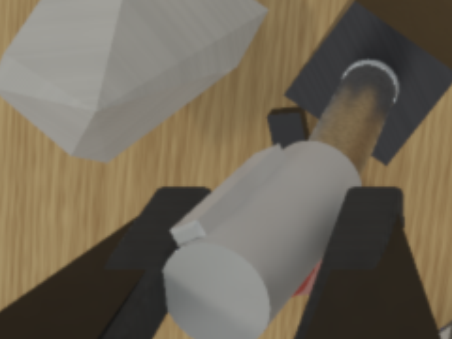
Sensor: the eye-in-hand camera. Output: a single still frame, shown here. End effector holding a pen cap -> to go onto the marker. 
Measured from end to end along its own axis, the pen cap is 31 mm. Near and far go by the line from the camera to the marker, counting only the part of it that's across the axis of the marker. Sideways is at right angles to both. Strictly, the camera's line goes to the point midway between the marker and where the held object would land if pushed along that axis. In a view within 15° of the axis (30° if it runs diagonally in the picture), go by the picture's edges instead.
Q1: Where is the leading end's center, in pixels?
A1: x=317, y=185
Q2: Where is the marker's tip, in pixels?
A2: x=261, y=304
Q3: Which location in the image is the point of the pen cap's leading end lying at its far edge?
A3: x=299, y=222
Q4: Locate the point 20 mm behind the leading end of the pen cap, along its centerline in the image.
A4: x=255, y=253
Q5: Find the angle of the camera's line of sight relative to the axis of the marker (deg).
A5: 37.3
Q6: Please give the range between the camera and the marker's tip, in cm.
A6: 19.0 cm
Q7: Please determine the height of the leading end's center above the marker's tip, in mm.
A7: 2.9
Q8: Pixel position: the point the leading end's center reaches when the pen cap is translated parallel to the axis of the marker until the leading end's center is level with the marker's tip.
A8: x=321, y=176
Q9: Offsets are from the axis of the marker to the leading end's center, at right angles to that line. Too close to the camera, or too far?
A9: Too close.
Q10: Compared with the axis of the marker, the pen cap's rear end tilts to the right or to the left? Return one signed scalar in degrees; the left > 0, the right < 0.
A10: 9.7
